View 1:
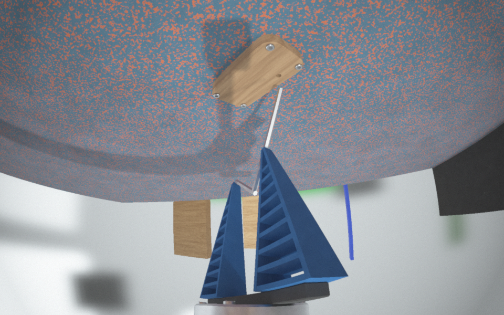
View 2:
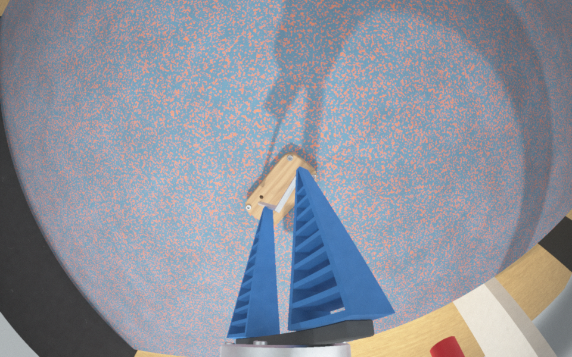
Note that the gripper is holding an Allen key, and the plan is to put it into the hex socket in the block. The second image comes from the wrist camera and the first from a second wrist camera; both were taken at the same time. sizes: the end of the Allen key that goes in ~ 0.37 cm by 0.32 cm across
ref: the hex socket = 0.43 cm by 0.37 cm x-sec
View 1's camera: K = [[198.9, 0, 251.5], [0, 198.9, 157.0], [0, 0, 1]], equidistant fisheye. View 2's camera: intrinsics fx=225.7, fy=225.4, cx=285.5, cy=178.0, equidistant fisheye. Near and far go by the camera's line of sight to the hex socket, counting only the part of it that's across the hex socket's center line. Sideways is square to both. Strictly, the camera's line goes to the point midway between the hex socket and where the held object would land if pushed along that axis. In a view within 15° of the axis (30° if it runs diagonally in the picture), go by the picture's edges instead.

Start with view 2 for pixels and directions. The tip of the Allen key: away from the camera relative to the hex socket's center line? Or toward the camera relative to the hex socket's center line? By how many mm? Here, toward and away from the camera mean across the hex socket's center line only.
1 mm away

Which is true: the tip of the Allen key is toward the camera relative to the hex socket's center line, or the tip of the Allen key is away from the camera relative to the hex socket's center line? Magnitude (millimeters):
1 mm away

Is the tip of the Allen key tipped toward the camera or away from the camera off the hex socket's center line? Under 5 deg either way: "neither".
away

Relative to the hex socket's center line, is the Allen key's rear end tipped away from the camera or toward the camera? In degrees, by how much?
26 deg toward

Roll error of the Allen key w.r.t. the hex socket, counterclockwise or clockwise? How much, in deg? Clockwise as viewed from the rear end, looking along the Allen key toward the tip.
Unclear from this view: probably between 32 deg clockwise and 29 deg counterclockwise. I'd look again from closer, or from another side.

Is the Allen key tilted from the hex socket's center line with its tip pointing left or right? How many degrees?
9 deg left

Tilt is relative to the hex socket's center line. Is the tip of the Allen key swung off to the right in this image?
No.
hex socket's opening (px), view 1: (278, 75)
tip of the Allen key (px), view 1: (281, 88)
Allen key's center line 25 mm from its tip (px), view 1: (272, 121)
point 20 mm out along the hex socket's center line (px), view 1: (282, 97)
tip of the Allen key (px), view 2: (259, 203)
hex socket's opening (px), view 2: (261, 197)
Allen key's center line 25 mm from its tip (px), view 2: (264, 204)
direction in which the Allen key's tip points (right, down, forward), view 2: [-0.26, 0.06, 0.96]
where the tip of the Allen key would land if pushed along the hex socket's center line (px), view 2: (261, 197)
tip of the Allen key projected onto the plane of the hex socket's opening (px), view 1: (278, 75)

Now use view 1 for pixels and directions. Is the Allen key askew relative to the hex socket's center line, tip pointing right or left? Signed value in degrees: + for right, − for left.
21

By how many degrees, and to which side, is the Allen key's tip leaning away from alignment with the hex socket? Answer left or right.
21 degrees, right
